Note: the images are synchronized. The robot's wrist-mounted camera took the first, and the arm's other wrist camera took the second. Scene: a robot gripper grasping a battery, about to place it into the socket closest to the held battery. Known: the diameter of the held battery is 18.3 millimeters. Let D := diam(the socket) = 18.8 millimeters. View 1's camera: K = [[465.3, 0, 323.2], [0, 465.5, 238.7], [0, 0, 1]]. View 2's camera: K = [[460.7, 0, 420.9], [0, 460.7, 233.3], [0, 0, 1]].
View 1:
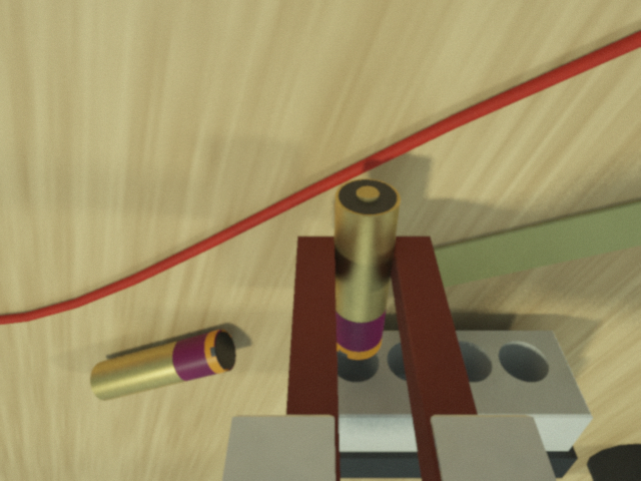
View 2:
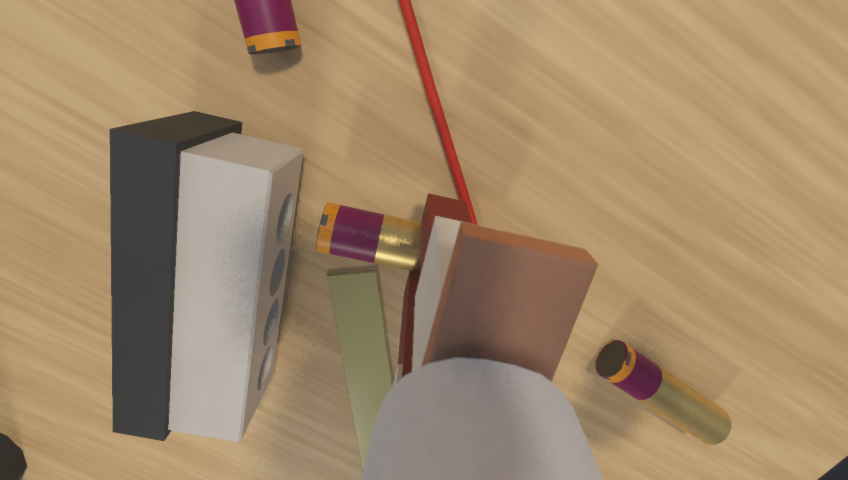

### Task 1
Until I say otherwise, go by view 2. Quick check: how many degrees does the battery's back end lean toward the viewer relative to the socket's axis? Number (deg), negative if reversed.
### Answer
-0.1
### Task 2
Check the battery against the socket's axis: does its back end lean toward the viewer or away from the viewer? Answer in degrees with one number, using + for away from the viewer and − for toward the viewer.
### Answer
0.1
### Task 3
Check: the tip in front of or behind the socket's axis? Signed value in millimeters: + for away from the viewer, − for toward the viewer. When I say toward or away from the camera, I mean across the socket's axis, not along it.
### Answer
0.1
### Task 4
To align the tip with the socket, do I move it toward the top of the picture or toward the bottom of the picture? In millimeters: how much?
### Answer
0.0 mm
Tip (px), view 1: (356, 339)
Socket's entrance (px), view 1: (355, 361)
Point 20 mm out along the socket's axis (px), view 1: (357, 328)
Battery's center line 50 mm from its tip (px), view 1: (364, 236)
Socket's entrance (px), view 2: (284, 218)
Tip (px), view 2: (322, 226)
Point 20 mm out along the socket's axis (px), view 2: (339, 230)
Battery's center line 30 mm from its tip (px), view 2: (403, 244)
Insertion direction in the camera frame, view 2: [-0.98, -0.21, -0.07]
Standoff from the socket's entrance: 13.6 mm
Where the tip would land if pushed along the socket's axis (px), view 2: (285, 218)
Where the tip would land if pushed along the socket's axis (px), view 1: (355, 360)
